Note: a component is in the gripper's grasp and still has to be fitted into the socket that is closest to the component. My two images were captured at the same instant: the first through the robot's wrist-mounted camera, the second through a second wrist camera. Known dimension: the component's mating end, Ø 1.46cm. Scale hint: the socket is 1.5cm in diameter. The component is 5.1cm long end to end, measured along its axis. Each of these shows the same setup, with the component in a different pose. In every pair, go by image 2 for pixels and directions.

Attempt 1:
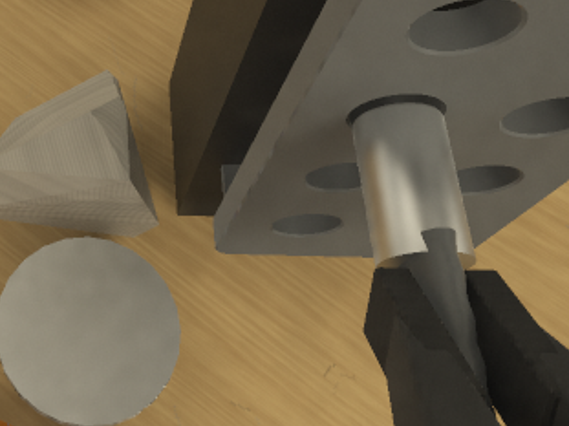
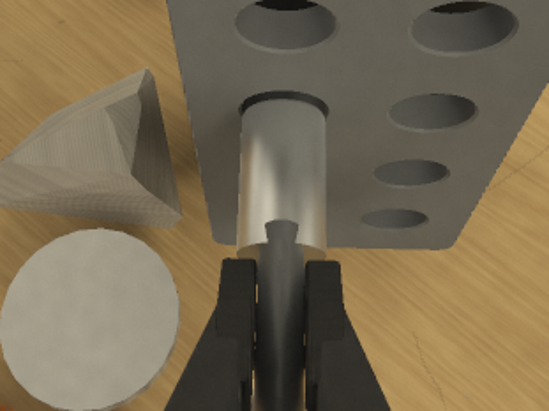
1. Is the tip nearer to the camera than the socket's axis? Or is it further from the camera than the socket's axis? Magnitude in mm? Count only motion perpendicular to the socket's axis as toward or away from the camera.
0 mm
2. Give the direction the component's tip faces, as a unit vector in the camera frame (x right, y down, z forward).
[0.03, -0.87, 0.50]
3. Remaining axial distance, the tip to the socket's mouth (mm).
1 mm

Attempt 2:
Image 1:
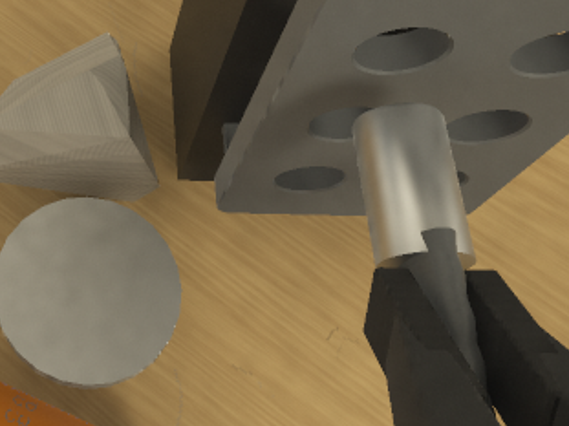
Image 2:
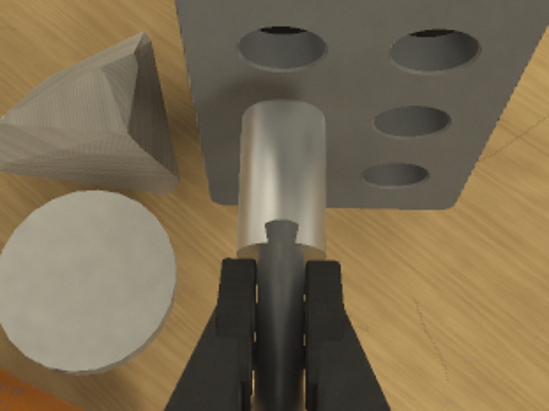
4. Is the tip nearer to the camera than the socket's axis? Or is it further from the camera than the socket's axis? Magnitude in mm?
Further, 8 mm
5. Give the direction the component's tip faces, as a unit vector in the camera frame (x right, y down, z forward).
[0.03, -0.87, 0.50]
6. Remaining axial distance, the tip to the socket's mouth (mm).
9 mm

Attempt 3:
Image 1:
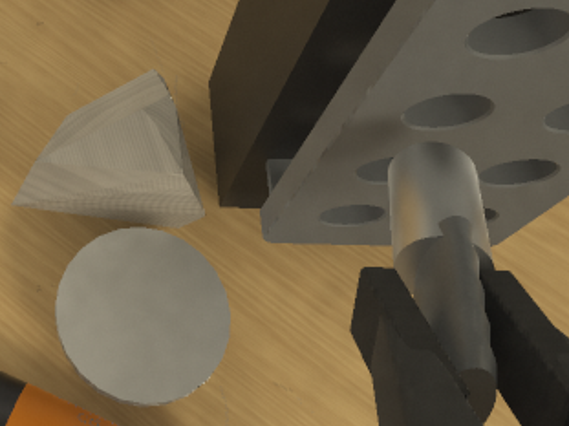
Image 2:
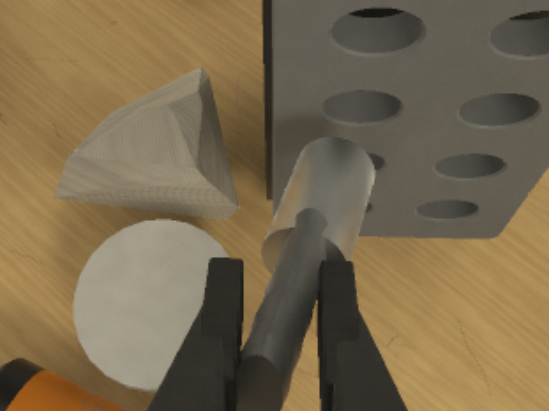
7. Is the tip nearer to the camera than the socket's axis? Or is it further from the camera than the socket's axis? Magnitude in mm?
Further, 1 mm
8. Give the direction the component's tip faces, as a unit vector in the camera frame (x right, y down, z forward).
[0.29, -0.52, 0.80]
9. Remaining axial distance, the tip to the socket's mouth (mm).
12 mm

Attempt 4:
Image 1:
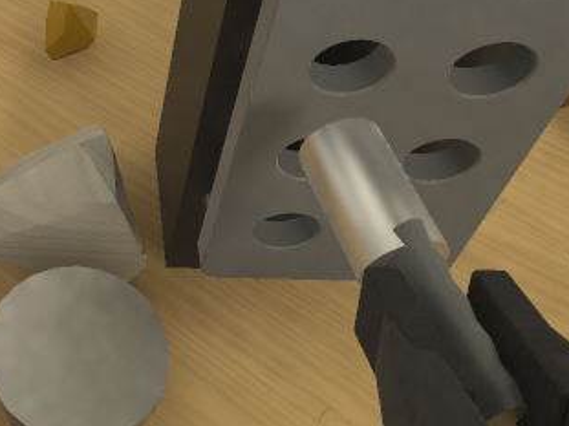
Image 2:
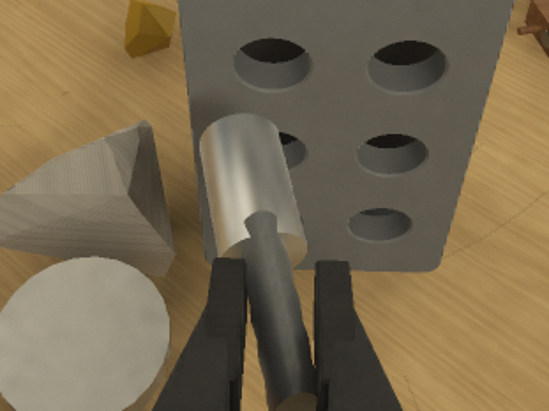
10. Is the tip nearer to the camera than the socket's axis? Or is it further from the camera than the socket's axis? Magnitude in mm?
Further, 1 mm
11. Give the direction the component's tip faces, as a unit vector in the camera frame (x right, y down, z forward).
[-0.18, -0.72, 0.67]
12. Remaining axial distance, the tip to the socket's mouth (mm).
17 mm
